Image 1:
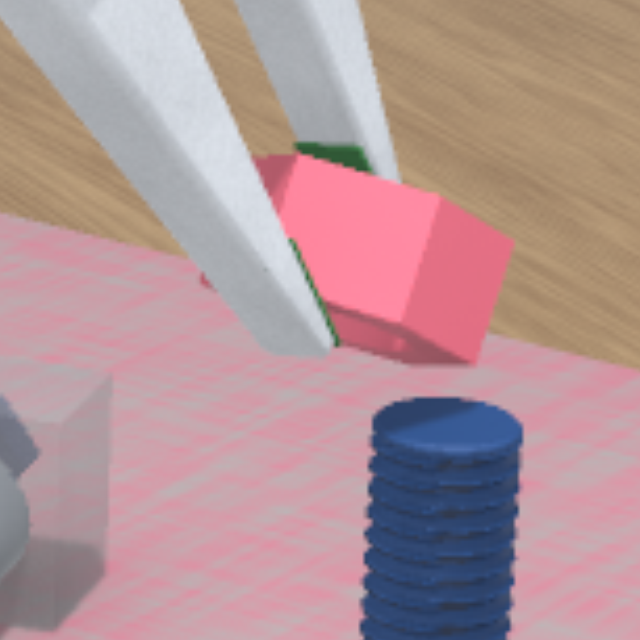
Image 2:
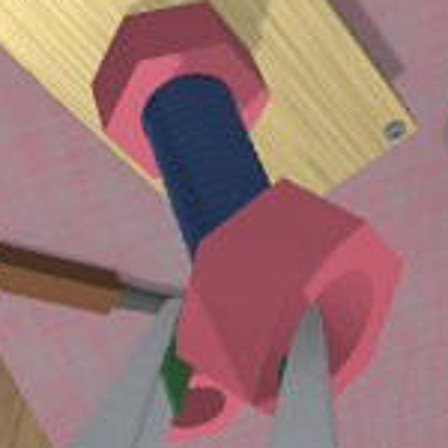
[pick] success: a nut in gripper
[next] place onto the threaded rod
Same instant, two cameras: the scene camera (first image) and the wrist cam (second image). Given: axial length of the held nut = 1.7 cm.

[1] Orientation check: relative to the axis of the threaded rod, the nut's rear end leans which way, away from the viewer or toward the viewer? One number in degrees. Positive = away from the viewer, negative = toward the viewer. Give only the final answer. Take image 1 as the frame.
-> 27
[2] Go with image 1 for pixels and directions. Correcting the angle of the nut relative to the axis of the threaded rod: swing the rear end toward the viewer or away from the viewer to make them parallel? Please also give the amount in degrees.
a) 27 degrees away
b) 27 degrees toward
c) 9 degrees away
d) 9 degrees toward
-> b
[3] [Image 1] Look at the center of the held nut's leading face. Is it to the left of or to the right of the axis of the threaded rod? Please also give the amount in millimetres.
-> 15 mm left
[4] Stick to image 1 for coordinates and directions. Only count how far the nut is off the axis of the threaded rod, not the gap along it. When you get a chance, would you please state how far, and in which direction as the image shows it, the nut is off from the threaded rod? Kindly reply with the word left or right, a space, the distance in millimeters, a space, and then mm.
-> left 15 mm
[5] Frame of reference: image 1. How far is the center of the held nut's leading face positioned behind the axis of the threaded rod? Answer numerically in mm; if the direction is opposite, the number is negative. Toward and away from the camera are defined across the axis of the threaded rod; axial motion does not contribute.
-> 6
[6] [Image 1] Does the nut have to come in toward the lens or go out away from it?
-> in
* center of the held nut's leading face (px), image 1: (336, 325)
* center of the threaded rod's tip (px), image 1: (447, 420)
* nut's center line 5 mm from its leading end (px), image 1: (348, 288)
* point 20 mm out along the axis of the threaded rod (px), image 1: (456, 271)
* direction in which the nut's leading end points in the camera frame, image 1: [-0.30, 0.95, -0.13]
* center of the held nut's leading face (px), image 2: (250, 282)
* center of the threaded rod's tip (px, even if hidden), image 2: (261, 292)
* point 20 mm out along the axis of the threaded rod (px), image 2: (298, 378)
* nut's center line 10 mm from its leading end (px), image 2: (297, 310)
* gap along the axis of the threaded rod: 10 mm
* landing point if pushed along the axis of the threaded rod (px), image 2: (232, 239)
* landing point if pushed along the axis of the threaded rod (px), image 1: (332, 399)
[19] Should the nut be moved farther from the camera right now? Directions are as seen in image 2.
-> Yes
